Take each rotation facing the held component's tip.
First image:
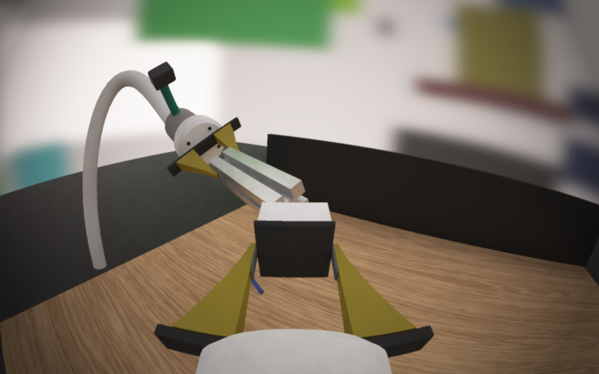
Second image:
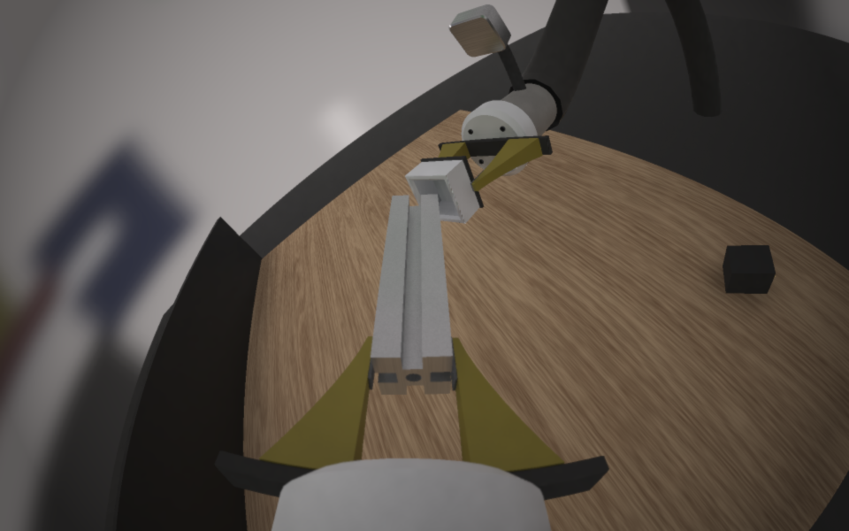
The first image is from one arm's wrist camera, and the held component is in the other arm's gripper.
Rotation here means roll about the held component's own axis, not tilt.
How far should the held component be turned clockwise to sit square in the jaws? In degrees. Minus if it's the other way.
-4
